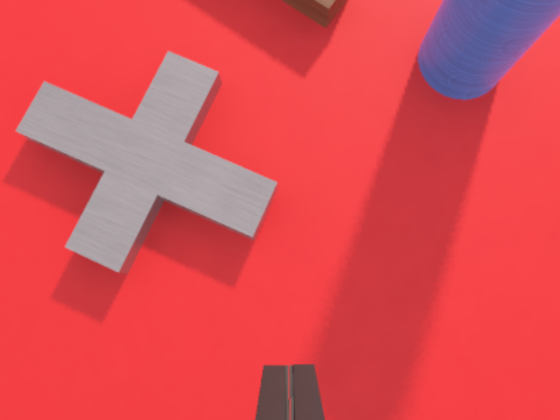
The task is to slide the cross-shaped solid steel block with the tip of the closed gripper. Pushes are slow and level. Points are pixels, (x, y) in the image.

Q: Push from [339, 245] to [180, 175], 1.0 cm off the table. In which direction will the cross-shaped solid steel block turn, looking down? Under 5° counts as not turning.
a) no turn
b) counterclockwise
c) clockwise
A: a
